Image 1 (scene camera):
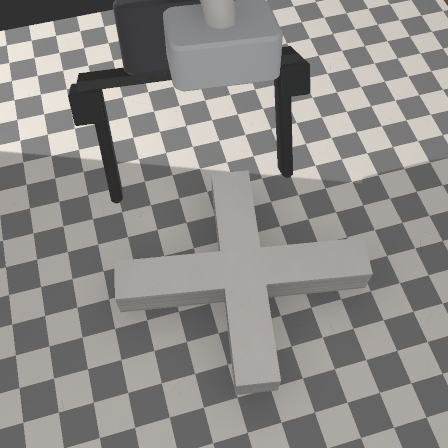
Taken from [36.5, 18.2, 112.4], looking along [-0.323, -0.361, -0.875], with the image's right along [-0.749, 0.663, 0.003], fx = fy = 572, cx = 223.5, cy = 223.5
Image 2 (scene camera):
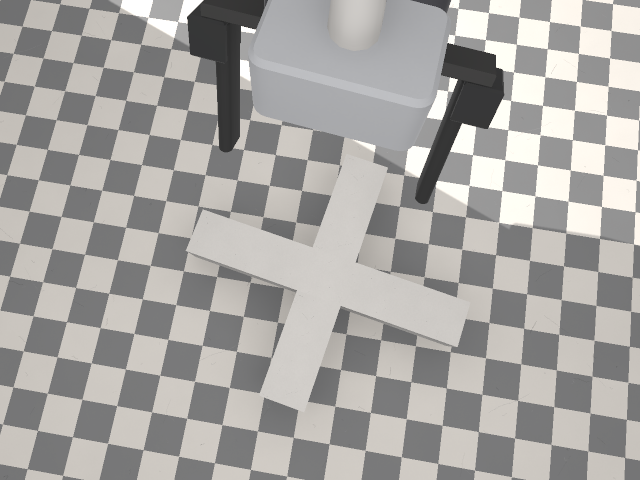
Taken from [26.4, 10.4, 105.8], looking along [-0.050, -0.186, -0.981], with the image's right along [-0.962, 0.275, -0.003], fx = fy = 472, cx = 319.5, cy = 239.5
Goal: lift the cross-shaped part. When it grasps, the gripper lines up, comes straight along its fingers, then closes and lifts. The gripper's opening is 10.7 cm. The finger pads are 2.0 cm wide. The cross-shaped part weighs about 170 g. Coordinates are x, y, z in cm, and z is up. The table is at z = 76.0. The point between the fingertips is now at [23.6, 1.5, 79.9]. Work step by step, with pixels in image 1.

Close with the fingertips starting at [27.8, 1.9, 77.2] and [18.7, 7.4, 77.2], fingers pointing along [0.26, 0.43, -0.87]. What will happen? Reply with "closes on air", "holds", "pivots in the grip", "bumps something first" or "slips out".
Open fingertips: [161, 243] and [311, 219]
Their height above the table: 1.2 cm
Way in: clear.
The fingers overlap it by 1.9 cm from their tips.
Width at the pads: 2.7 cm
Once gripped, the pads press on it head-on.
Weight: about 170 g
Center of mass: [242, 274]
The pads can hold that.
Answer: holds
